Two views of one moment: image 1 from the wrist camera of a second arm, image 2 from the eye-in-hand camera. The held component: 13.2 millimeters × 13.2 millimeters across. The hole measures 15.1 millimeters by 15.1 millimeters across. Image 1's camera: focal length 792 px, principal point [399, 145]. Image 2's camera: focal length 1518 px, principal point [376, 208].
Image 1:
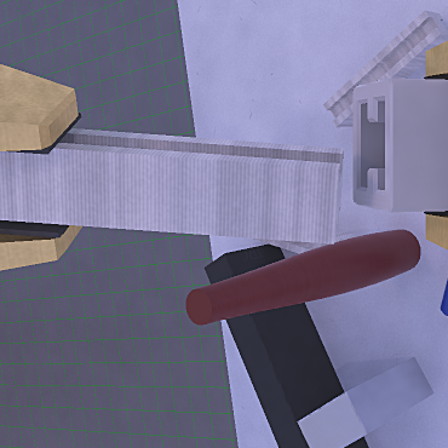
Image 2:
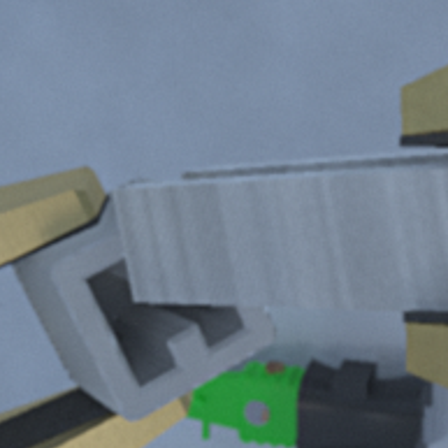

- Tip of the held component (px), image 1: [339, 194]
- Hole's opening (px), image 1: [370, 145]
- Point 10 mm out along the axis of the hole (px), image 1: [313, 145]
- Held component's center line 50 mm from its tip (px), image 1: [51, 173]
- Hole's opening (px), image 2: [168, 304]
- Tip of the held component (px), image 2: [169, 233]
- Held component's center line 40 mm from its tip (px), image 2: [404, 227]
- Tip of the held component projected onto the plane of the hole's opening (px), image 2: [158, 230]
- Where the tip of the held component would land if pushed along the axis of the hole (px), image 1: [365, 194]

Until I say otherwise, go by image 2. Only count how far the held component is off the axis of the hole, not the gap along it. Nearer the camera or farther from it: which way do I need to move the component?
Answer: Farther from it.

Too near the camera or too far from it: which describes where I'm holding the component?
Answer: Too near the camera.

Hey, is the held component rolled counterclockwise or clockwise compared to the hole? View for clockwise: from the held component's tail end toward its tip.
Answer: Clockwise

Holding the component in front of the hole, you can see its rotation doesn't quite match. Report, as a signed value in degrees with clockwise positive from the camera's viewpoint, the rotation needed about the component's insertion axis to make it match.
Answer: -15 degrees

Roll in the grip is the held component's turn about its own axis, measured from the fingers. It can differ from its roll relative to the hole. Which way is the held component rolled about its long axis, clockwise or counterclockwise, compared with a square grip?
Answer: Counterclockwise

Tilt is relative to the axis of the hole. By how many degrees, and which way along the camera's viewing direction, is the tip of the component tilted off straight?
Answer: 16° toward the camera

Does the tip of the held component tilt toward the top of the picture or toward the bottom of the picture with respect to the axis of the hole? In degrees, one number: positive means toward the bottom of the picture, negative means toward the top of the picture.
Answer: 10

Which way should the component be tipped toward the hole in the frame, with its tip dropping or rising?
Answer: rising

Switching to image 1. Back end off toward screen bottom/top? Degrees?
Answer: Toward screen top, 5°

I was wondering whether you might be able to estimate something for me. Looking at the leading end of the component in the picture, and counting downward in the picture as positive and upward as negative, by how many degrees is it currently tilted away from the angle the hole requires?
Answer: +5°

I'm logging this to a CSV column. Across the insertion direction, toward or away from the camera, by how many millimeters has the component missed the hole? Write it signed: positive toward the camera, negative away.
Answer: -3.2

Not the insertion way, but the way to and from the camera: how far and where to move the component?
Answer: 3.2 mm closer to the camera
